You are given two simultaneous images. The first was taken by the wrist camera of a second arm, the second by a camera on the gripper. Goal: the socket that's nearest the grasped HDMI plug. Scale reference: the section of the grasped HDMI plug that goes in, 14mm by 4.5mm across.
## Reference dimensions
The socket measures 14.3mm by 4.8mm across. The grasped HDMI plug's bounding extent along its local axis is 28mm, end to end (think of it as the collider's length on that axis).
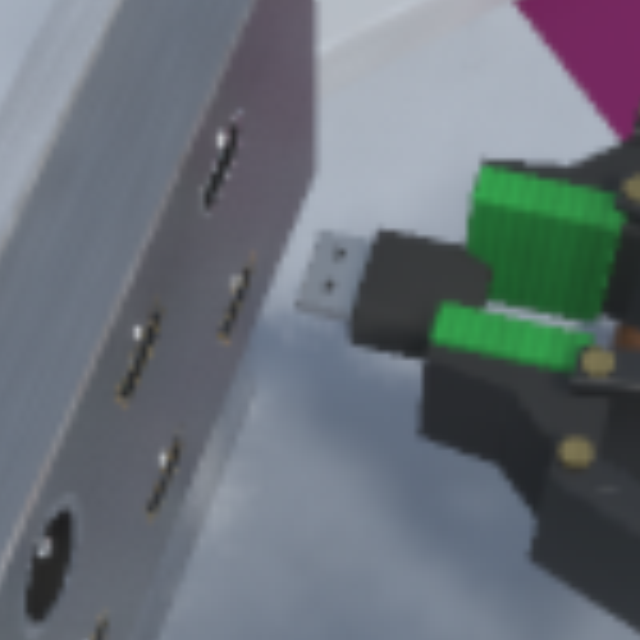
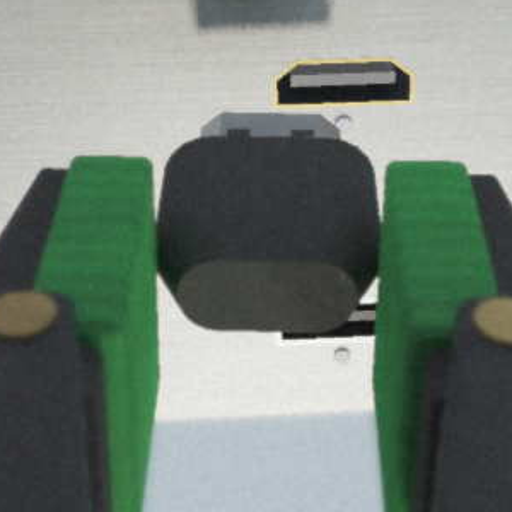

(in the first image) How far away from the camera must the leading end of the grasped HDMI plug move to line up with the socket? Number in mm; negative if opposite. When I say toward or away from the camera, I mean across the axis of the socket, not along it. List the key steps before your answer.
The first image: tip at (307, 273), socket at (236, 303)
The second image: tip at (270, 131), socket at (343, 82)
Let g be the gap along the axis, d the offset away from the first image's camera, and s the offset downward in the first image
s ≈ -7.1 mm
In the first image it looks 9.6 mm out along the axis: 0.97 g + 0.23 d = 9.6
In the second image it looks 3.4 mm out along the axis: 0.47 g - 0.81 d - 0.35 s = 3.4
Solving: g = 8.9 mm, d = 4.1 mm
So: -4.1
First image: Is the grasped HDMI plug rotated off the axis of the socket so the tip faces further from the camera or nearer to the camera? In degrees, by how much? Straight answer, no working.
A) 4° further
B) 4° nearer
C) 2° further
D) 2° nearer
D
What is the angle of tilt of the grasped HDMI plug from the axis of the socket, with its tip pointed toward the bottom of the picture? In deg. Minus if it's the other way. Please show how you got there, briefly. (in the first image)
Tip at (307, 273)
20 mm back along its center line: (433, 300)
If it were straight, that would be at (431, 306)
The difference has a component of 5.5 px toward the top of the picture
At about 6.72 px/mm, that's 5.5 / 6.72 = 0.8 mm
Its back end leans asin(0.8 / 20) = 2° that way, so its tip points toward the bottom of the picture
So: 2
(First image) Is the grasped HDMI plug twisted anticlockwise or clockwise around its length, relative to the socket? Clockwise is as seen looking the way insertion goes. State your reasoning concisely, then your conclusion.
Across its tip, its midline runs from (295, 309) to (319, 238)
Matched to the socket, that would run from (295, 310) to (319, 237)
So it's rolled about 2° clockwise
So: Clockwise
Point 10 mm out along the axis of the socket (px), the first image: (297, 320)
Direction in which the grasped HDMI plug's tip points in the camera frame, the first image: [-0.96, -0.24, 0.12]
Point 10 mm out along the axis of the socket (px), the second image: (352, 128)
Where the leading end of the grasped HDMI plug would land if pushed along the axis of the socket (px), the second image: (267, 90)
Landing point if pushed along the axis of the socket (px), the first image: (253, 259)
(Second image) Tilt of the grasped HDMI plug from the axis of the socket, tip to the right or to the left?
Right
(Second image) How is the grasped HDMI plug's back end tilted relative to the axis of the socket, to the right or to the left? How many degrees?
3° left
